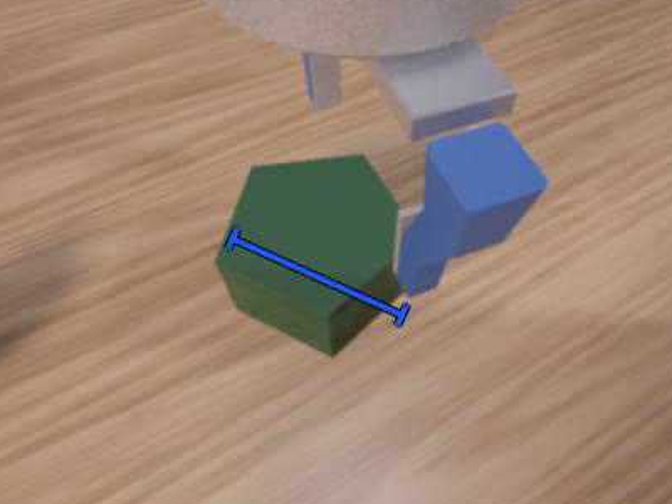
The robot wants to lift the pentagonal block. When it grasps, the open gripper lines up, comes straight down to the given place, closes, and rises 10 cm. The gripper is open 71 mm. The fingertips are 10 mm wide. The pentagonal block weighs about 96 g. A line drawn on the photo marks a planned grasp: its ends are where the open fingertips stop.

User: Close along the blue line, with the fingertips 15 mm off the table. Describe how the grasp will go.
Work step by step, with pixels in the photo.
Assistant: Open fingertips: [232, 238] and [402, 315]
Way in: clear.
The fingers overlap it by 20 mm from their tips.
Width at the pads: 57 mm
Once gripped, the pads press on it about 20° from head-on.
Weight: about 96 g
Center of mass: [319, 249], 9 mm horizontally from the middle of where it's gripped
The pads can hold that.
Answer: It's held firmly, and lifts cleanly.
